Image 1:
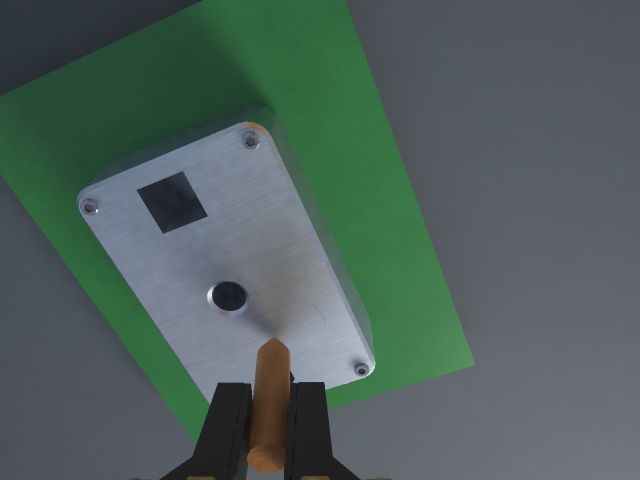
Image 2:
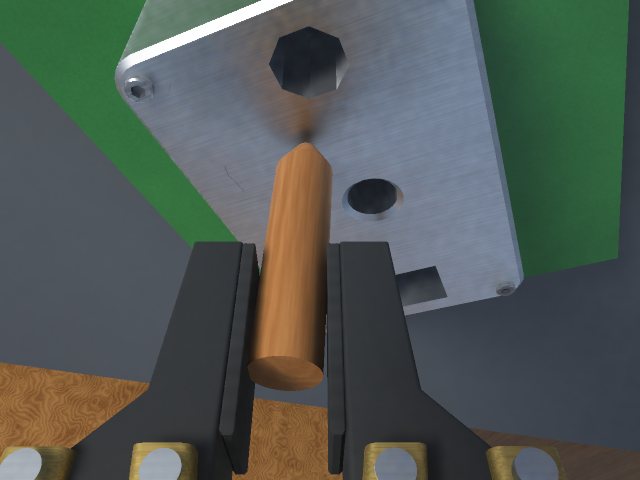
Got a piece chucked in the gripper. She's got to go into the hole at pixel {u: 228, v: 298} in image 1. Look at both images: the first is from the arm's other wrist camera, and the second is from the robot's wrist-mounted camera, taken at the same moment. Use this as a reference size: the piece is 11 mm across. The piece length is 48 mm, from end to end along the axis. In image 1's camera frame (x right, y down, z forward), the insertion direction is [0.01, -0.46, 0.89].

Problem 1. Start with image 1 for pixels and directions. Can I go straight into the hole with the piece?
No. Tilt the piece's tail end 3° left, pivoting on its tip. Shift the piece 18.0 mm left and 12.8 mm towards the camera. Then guide it straight in.
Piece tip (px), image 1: (274, 342)
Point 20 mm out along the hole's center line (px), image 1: (217, 336)
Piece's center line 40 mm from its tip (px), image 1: (269, 433)
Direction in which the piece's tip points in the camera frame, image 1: [-0.04, -0.45, 0.89]
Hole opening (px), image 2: (372, 200)
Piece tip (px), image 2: (306, 150)
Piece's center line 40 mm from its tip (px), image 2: (289, 323)
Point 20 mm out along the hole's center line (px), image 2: (379, 271)
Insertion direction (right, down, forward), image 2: [0.00, -0.76, 0.64]
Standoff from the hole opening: 2.1 mm
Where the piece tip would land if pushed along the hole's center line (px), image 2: (306, 143)
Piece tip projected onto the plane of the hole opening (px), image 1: (275, 338)

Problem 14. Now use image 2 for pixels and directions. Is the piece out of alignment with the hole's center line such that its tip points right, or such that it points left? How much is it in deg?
Right, 3°

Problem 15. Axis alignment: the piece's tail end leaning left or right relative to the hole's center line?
Left
